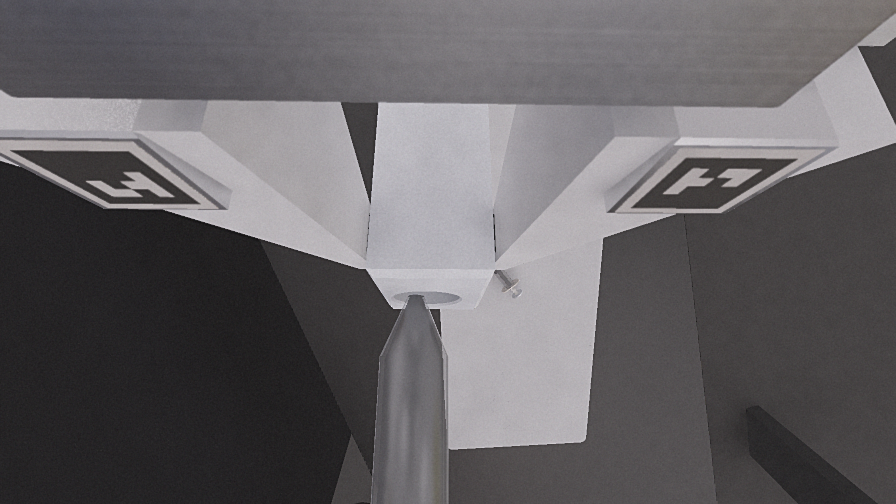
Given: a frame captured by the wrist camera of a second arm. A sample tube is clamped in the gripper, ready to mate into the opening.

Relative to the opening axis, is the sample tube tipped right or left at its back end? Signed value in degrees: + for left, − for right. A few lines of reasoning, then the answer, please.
Tip at (416, 296)
50 mm back along its center line: (411, 449)
If it were straight, that would be at (411, 449)
The difference has a component of 0.0 px right
At about 3.14 px/mm, that's 0.0 / 3.14 = 0.0 mm
Its back end leans asin(0.0 / 50) = 0° that way
Final answer: 0

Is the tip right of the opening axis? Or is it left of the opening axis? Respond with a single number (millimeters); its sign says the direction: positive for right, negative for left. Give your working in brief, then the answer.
Tip at (416, 296), opening at (426, 299)
Gap along the axis ≈ 0.1 mm
Pushed straight in, it lands at (416, 296)
Its miss has a component of 10.7 px left
Scale that way ≈ 2.68 px/mm
Offset = 10.7 / 2.68 = 4.0 mm
Final answer: -4.0

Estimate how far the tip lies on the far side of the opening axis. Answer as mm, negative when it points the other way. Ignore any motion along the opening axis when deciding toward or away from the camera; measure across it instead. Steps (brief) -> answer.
Tip at (416, 296), opening at (426, 299)
Gap along the axis ≈ 0.1 mm
Pushed straight in, it lands at (416, 296)
Its miss has a component of 3.3 px towards the camera
Scale that way ≈ 0.58 px/mm
Offset = 3.3 / 0.58 = 5.7 mm
Final answer: -5.7

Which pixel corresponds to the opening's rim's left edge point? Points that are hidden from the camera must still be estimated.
(393, 299)

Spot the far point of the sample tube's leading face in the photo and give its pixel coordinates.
(416, 298)

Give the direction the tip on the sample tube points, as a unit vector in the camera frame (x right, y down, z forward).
[0.00, -0.94, 0.34]

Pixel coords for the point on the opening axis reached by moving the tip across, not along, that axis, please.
(426, 299)
